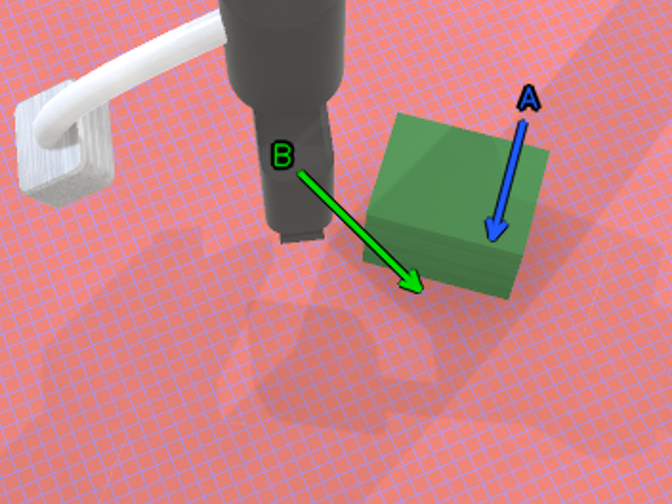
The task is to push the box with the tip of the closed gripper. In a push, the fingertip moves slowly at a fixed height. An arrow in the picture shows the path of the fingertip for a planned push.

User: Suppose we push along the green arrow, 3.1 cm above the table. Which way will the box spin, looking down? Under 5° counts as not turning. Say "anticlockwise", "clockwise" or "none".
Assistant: anticlockwise
